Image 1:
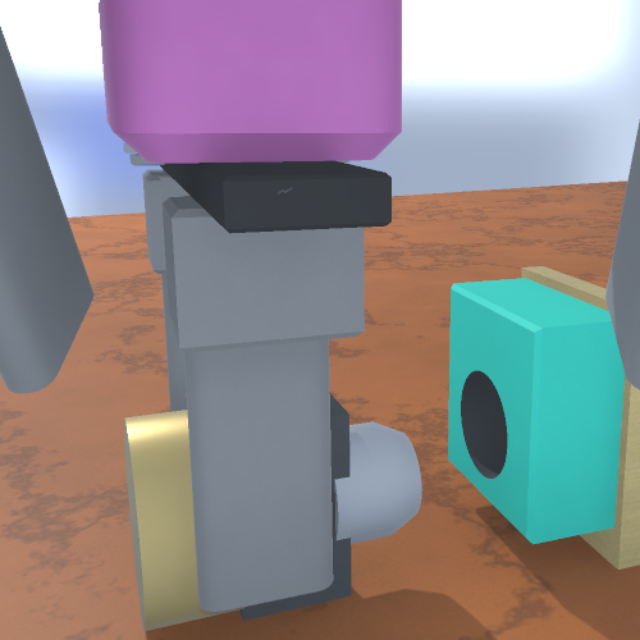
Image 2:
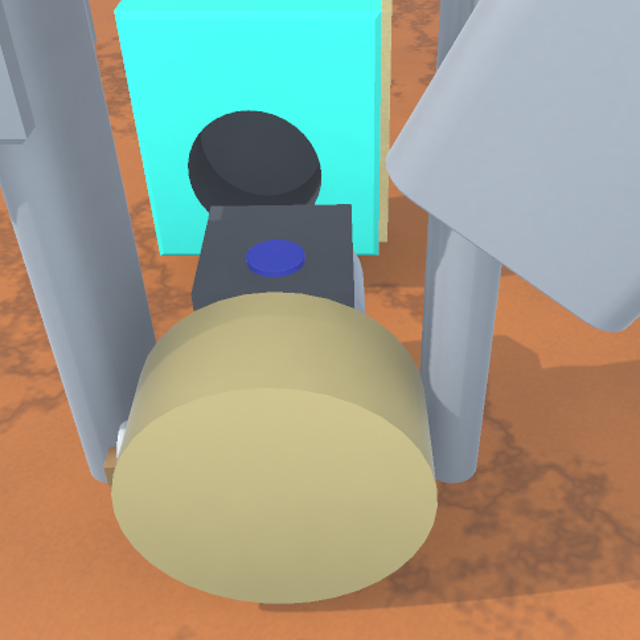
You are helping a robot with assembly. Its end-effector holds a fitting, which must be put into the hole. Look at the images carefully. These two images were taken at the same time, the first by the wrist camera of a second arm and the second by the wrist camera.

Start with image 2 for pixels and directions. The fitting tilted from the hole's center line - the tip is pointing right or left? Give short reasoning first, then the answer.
Tip at (293, 261)
50 mm back along its center line: (278, 488)
If it were straight, that would be at (265, 488)
The difference has a component of 12.5 px right
At about 8.36 px/mm, that's 12.5 / 8.36 = 1.5 mm
Its back end leans asin(1.5 / 50) = 2° that way, so its tip points left
=> left
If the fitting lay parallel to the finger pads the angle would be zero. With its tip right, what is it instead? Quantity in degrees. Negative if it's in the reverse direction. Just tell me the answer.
-2
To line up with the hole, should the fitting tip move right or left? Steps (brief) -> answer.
Tip at (293, 261), hole at (255, 175)
Gap along the axis ≈ 21.4 mm
Pushed straight in, it lands at (300, 199)
Its miss has a component of 49.2 px right
Scale that way ≈ 5.51 px/mm
Offset = 49.2 / 5.51 = 8.9 mm
=> left
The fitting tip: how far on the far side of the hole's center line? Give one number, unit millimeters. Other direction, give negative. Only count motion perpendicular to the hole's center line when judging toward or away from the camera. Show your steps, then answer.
Image 2: tip at (293, 261), hole at (255, 175)
Image 1: tip at (405, 473), hole at (482, 424)
Let g be the gap along the axis, d the offset away from image 2's camera, and s the offset to the right in image 2
s ≈ 8.9 mm
In image 2 it looks 12.1 mm out along the axis: 0.46 g + 0.88 d - 0.05 s = 12.1
In image 1 it looks 17.3 mm out along the axis: 0.91 g + 0.24 d - 0.33 s = 17.3
Solving: g = 21.4 mm, d = 3.1 mm
=> 3.1
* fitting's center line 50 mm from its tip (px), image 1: (152, 518)
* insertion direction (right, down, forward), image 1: [0.93, -0.07, 0.36]
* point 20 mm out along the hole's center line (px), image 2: (242, 232)
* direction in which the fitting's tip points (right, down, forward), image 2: [-0.03, -0.65, 0.76]
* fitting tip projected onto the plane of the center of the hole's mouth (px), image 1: (498, 458)
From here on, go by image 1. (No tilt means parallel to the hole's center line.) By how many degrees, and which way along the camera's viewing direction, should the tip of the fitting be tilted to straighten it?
2° toward the camera
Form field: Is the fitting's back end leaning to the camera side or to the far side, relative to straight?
The back end leans 2° to the camera side.
